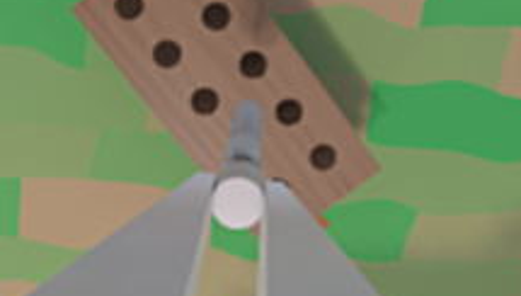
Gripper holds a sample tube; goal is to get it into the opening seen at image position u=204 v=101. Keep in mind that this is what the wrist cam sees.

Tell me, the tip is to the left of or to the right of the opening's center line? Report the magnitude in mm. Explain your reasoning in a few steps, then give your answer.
Tip at [248, 114], opening at [204, 101]
Gap along the axis ≈ 44.4 mm
Pushed straight in, it lands at [240, 89]
Its miss has a component of 35.5 px to the right
Scale that way ≈ 2.46 px/mm
Offset = 35.5 / 2.46 = 14.4 mm
=> 14.4 mm right
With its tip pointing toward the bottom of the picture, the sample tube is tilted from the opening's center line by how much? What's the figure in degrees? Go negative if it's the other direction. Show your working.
Tip at [248, 114]
50 mm back along its center line: [243, 155]
If it were straight, that would be at [262, 155]
The difference has a component of 0.4 px toward the top of the picture
At about 3.4 px/mm, that's 0.4 / 3.4 = 0.1 mm
Its rear end leans asin(0.1 / 50) = 0° that way
=> 0
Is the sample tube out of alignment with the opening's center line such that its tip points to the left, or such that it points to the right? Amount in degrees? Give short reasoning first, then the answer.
Tip at [248, 114]
50 mm back along its center line: [243, 155]
If it were straight, that would be at [262, 155]
The difference has a component of 18.6 px to the left
At about 3.53 px/mm, that's 18.6 / 3.53 = 5.3 mm
Its rear end leans asin(5.3 / 50) = 6° that way, so its tip points to the right
=> 6 degrees right
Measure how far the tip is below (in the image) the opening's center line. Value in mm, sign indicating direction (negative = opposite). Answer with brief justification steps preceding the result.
Tip at [248, 114], opening at [204, 101]
Gap along the axis ≈ 44.4 mm
Pushed straight in, it lands at [240, 89]
Its miss has a component of 11.3 px toward the top of the picture
Scale that way ≈ 2.41 px/mm
Offset = 11.3 / 2.41 = 4.7 mm
=> -4.7
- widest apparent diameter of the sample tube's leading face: 26 px
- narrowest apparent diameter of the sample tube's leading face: 26 px
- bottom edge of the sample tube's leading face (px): [248, 127]
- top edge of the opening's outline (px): [204, 87]
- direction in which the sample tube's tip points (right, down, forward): [0.03, -0.29, 0.96]
